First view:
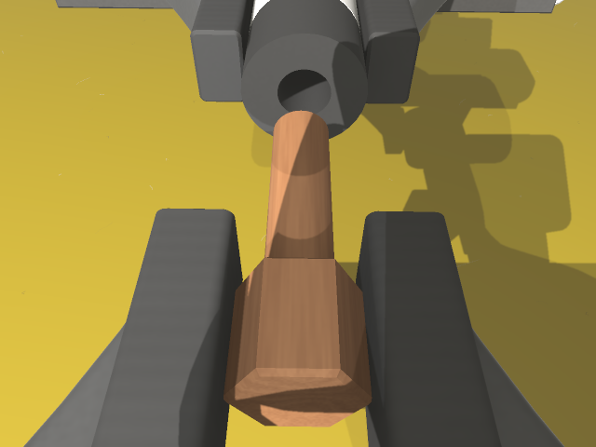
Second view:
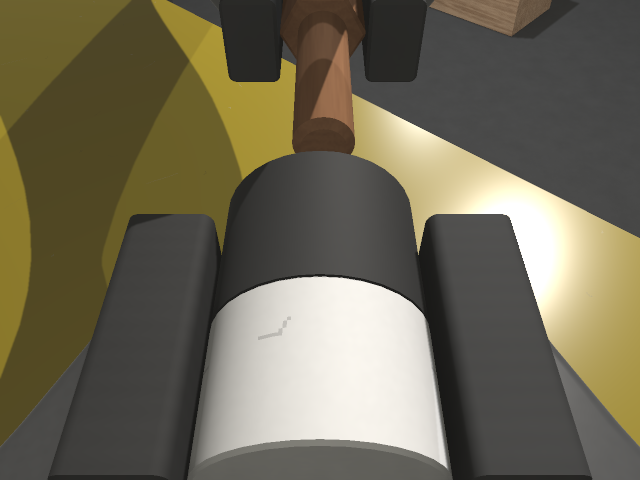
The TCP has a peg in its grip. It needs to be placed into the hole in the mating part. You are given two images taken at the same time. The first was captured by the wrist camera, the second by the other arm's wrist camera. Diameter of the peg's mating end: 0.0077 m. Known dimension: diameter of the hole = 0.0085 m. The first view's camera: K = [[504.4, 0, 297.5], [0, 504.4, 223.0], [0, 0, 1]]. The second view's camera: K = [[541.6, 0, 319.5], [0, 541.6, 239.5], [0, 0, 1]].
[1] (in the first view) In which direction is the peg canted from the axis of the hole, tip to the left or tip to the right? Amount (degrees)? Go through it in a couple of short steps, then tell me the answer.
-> Tip at (301, 129)
30 mm back along its center line: (298, 313)
If it were straight, that would be at (298, 313)
The difference has a component of 0.1 px to the right
At about 9.95 px/mm, that's 0.1 / 9.95 = 0.0 mm
Its back end leans asin(0.0 / 30) = 0° that way
Answer: 0°
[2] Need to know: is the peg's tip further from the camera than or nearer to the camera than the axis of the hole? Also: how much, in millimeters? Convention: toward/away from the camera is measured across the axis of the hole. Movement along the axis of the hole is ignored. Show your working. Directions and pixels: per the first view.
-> The first view: tip at (301, 129), hole at (304, 93)
The second view: tip at (323, 148), hole at (319, 221)
Let g be the gap along the axis, d the offset away from the first view's camera, and s the offset to the right in the first view
s ≈ -0.4 mm
In the first view it looks 4.9 mm out along the axis: 0.55 g + 0.83 d = 4.9
In the second view it looks 8.8 mm out along the axis: 0.73 g - 0.68 d = 8.8
Solving: g = 10.9 mm, d = -1.3 mm
Answer: 1.3 mm nearer
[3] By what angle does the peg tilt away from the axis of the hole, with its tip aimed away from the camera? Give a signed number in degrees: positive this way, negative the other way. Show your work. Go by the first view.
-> If it were straight, the peg would be seen about 37° from end-on
It's seen about 37° from end-on
Its back end leans 37 - 37 = 0°
Answer: 0
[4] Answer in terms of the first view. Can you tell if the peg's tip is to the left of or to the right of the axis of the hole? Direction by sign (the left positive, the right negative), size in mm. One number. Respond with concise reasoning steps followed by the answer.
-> Tip at (301, 129), hole at (304, 93)
Gap along the axis ≈ 10.8 mm
Pushed straight in, it lands at (301, 86)
Its miss has a component of 2.8 px to the left
Scale that way ≈ 6.42 px/mm
Offset = 2.8 / 6.42 = 0.4 mm
Answer: 0.4
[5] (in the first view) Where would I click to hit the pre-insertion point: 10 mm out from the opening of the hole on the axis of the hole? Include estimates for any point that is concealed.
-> (304, 133)
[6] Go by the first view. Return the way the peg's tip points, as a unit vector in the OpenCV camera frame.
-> [0.01, -0.74, 0.67]
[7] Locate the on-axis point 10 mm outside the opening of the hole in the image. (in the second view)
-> (319, 161)
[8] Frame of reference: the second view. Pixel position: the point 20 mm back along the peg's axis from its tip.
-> (322, 59)
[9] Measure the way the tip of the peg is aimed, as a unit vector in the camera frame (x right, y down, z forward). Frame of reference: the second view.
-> [0.00, 0.75, -0.66]
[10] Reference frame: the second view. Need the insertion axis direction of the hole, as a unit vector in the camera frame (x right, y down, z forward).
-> [0.00, 0.76, -0.66]
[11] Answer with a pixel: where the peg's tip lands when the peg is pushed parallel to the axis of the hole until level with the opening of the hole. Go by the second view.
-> (324, 213)
